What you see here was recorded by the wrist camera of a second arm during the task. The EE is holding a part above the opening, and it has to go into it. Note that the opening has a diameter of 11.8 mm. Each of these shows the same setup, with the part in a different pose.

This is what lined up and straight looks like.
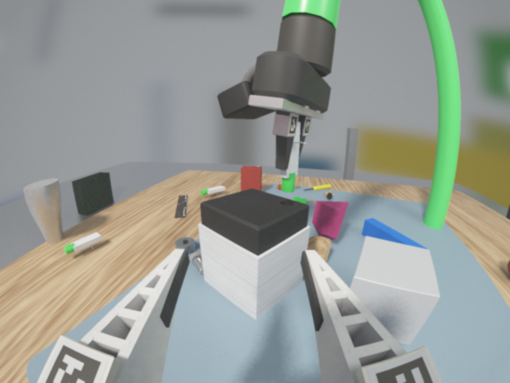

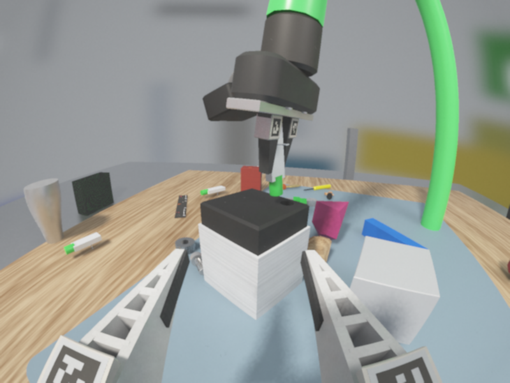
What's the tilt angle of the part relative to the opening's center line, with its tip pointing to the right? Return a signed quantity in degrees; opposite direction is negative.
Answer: 5
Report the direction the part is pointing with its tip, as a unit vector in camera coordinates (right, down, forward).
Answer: [0.08, 0.94, 0.32]

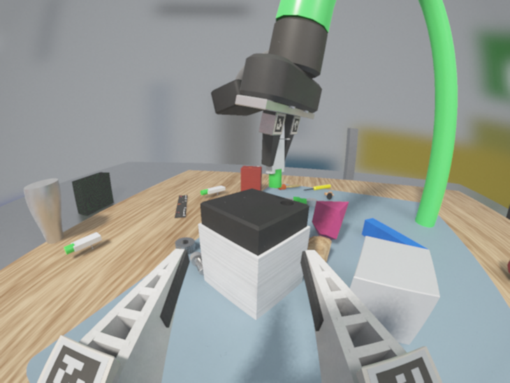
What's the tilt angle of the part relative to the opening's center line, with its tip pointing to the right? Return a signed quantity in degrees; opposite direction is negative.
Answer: 2
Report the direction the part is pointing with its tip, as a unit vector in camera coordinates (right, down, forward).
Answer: [0.01, 0.97, 0.23]

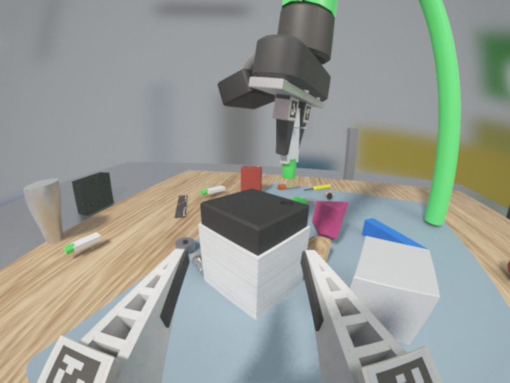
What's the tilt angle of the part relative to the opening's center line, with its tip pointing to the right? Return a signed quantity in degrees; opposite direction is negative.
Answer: 1
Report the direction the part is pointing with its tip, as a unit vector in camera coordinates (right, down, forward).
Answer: [-0.01, 0.96, 0.28]

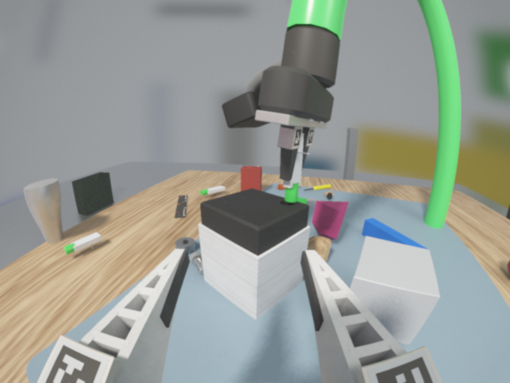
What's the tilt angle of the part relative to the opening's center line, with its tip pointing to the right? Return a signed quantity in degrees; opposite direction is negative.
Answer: 0
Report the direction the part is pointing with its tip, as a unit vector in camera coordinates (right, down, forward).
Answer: [-0.03, 0.97, 0.23]
